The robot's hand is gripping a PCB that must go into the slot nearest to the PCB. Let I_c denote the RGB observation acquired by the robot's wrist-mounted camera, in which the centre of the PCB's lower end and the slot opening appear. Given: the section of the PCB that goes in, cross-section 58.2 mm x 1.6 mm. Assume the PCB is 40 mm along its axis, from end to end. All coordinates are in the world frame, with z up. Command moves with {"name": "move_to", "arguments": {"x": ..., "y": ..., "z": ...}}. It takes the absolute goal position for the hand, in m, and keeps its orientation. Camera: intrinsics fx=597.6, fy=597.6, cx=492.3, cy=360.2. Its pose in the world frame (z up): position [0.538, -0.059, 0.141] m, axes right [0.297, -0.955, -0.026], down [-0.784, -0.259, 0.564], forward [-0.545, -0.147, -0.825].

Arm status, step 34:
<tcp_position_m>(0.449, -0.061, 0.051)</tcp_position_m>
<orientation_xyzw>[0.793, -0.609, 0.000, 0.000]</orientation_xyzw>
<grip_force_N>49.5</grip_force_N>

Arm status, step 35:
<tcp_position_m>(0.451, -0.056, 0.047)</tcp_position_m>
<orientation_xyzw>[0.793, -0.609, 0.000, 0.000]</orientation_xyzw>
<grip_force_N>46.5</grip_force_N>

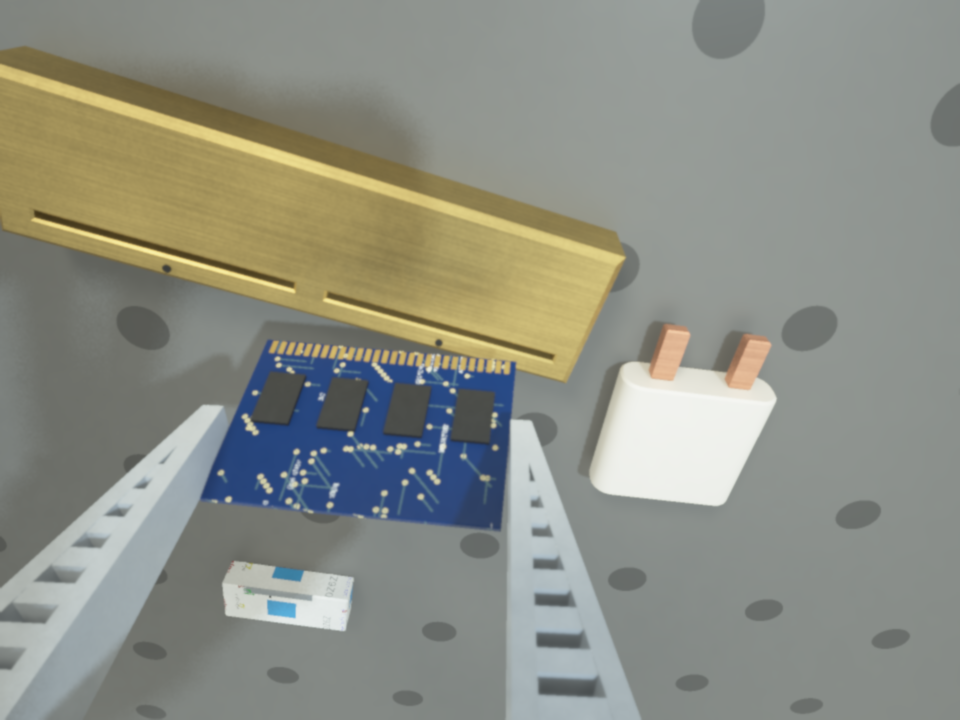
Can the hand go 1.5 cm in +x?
{"name": "move_to", "arguments": {"x": 0.466, "y": -0.056, "z": 0.047}}
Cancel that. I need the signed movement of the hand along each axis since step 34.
(0.002, 0.005, -0.004)
